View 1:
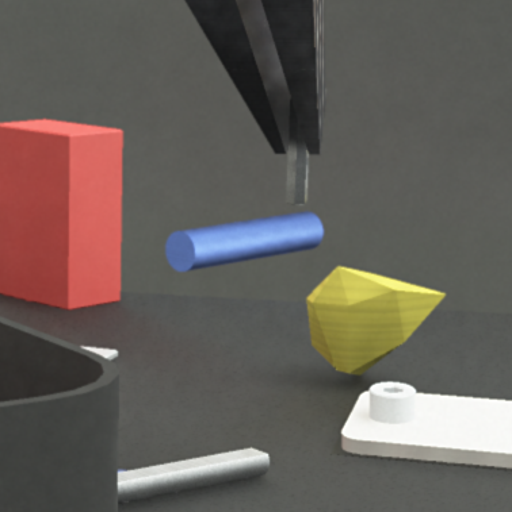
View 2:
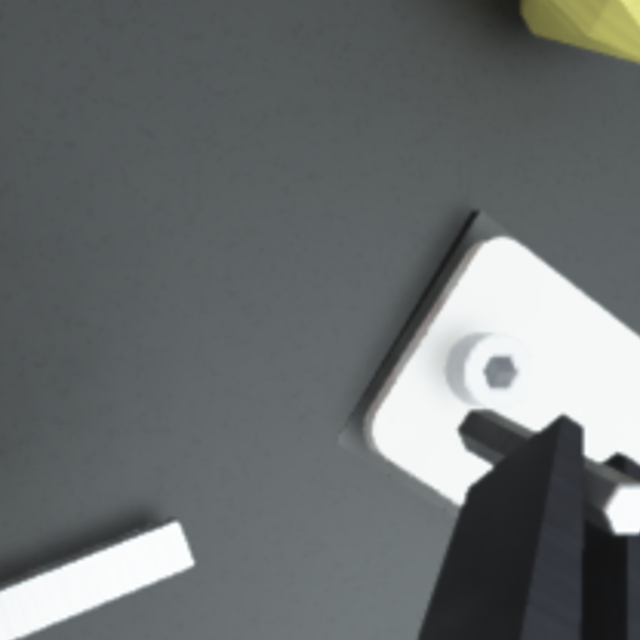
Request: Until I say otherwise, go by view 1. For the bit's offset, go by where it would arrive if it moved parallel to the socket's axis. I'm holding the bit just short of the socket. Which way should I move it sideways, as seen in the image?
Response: Right.
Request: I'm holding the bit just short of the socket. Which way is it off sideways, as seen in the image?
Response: Left.
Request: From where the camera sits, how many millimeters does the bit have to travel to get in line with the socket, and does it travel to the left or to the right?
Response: 27.0 mm, to the right
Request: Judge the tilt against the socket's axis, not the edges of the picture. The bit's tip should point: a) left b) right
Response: b
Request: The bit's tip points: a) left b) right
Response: a
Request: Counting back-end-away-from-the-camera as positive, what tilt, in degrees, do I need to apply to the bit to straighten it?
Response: 7 degrees
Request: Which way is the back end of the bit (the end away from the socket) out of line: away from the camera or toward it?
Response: Toward it
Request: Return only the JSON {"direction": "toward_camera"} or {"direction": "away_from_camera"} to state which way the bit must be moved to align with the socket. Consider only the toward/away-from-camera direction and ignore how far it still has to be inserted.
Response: {"direction": "away_from_camera"}
